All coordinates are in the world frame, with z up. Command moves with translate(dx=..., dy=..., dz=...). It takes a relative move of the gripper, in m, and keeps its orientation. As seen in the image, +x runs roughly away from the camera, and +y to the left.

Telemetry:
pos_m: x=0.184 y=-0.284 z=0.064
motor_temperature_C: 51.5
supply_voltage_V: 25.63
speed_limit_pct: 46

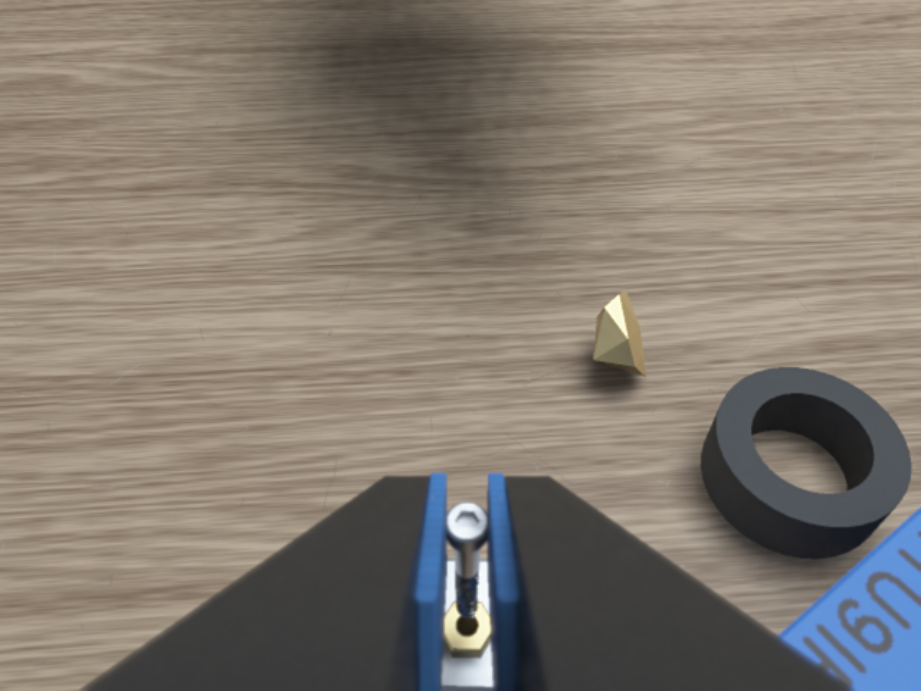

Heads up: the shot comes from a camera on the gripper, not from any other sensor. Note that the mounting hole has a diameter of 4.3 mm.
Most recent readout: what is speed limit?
46%
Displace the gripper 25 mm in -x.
translate(dx=-0.025, dy=0.000, dz=0.000)
